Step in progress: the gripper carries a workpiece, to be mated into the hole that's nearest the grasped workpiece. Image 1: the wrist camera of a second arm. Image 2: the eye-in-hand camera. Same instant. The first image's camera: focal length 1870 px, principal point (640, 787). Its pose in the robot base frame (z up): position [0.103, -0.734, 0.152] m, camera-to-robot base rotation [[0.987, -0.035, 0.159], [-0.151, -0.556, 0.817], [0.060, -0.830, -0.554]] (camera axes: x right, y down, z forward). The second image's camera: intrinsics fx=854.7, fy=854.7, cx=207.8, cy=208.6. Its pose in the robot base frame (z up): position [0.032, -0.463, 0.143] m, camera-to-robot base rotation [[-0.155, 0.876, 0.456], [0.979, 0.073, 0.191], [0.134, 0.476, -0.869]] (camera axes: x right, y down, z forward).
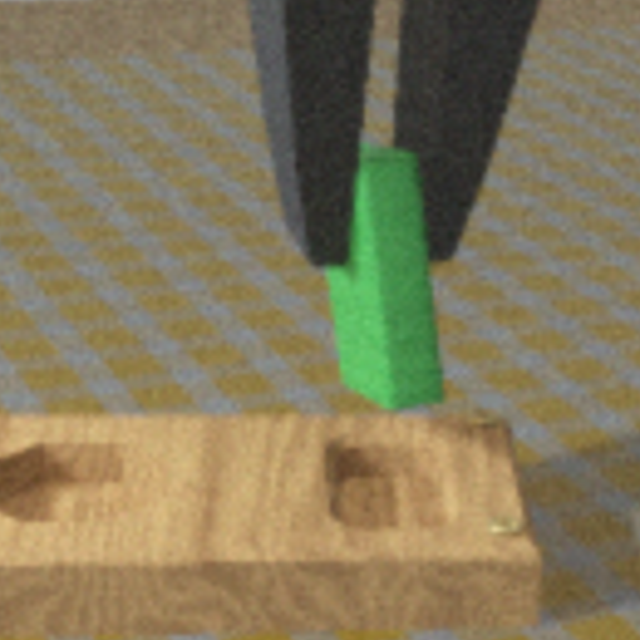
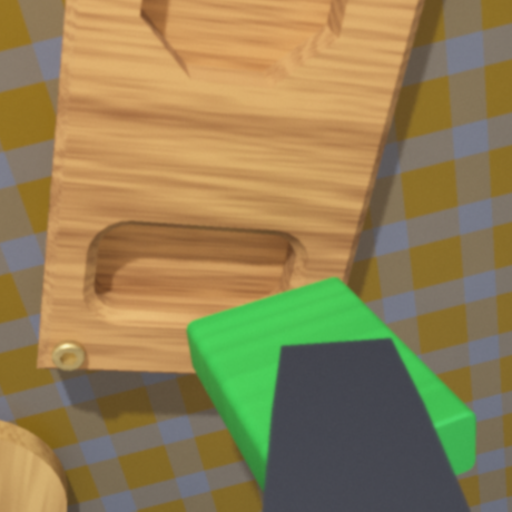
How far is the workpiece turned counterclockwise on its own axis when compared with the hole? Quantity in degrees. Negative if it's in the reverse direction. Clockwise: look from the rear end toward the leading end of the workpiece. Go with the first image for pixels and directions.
16

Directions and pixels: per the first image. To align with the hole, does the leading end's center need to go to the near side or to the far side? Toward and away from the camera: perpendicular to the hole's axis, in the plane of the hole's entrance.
near side

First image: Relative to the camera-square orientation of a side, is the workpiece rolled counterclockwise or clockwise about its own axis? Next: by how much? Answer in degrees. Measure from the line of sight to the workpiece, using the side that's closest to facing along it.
16 degrees counterclockwise

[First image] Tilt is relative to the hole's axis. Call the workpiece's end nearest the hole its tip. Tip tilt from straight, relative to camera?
10° toward the camera.

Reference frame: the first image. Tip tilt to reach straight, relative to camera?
10° away from the camera.

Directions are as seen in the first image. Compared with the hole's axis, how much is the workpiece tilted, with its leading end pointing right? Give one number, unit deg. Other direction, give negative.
6
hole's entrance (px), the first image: (390, 477)
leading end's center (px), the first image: (392, 392)
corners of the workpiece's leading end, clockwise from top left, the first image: (343, 384), (394, 375), (445, 402), (390, 411)
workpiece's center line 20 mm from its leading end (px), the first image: (377, 275)
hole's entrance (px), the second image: (197, 278)
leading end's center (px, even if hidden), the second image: (266, 322)
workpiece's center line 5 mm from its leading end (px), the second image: (278, 337)
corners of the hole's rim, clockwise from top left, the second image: (101, 228), (303, 242), (283, 324), (91, 315)
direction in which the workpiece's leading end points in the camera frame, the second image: [-0.32, -0.39, 0.86]
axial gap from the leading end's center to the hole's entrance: 11.0 mm
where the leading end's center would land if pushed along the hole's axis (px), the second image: (255, 286)
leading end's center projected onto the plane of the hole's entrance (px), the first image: (393, 451)

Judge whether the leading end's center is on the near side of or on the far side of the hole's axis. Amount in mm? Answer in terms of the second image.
5.1 mm to the far side

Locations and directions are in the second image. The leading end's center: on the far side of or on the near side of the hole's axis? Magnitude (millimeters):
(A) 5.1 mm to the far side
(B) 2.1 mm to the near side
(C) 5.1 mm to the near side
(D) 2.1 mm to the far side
A

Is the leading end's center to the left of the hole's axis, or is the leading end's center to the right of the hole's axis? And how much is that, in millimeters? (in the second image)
9.8 mm right

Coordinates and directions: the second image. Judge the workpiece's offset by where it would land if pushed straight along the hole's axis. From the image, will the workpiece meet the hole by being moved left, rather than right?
Yes
